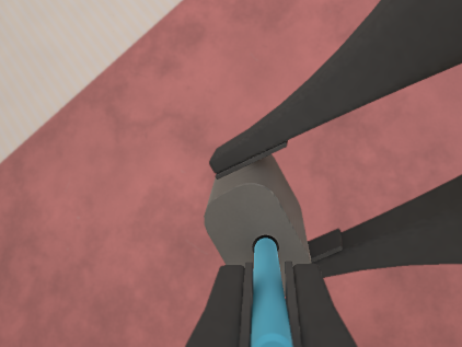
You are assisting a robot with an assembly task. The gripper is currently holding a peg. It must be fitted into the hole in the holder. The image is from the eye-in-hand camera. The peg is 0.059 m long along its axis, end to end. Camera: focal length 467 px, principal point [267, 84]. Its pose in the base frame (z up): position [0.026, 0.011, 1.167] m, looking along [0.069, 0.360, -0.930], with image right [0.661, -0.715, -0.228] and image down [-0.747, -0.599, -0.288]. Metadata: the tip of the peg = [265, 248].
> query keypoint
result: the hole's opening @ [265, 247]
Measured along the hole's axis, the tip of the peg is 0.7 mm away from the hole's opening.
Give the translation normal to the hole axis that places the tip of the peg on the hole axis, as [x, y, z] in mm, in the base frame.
[0.0, 0.0, 0.0]
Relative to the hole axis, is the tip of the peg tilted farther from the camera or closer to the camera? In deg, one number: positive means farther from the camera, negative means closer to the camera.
15
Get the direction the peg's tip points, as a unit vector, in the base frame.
[-0.02, 0.31, -0.95]
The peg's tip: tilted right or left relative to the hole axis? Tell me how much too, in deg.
1° left
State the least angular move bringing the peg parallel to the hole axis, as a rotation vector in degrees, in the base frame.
[9, -11, -4]
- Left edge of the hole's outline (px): [252, 247]
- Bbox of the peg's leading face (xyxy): [257, 240, 274, 257]
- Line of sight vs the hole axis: 28°
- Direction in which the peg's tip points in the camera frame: [-0.02, 0.11, 0.99]
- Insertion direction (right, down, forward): [-0.01, -0.15, 0.99]
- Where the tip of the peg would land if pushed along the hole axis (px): [265, 247]
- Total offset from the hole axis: 0.0 mm
